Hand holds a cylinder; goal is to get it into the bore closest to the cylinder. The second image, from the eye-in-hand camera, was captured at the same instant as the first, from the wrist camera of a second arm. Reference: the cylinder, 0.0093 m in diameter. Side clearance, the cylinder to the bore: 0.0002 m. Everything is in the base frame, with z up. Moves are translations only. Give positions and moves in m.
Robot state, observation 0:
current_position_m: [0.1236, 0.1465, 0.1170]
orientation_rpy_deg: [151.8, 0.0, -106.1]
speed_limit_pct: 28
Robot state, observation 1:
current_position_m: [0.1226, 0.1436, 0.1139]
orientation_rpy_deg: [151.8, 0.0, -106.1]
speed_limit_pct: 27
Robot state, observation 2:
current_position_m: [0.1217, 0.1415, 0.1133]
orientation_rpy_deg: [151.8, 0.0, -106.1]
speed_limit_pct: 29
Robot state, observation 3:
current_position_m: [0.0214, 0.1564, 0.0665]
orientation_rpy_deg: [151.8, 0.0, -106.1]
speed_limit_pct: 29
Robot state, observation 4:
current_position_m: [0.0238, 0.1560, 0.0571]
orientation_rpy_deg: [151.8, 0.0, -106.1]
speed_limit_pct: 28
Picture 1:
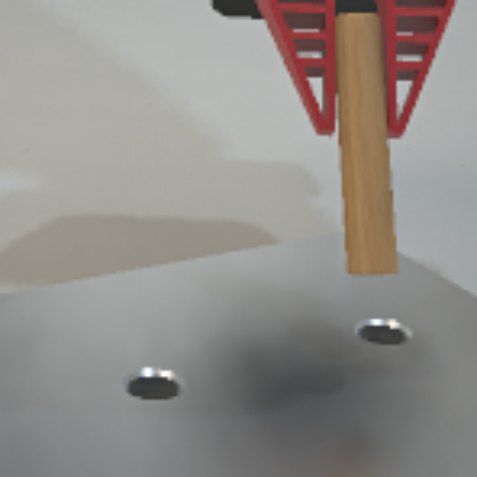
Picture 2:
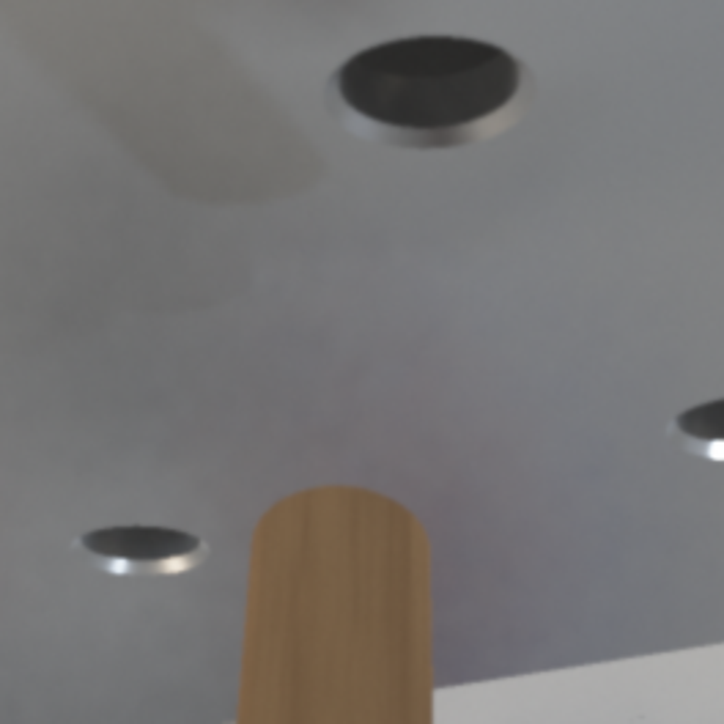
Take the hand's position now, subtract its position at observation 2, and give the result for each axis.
[-0.0979, 0.0145, -0.0562]

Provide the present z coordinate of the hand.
0.0571
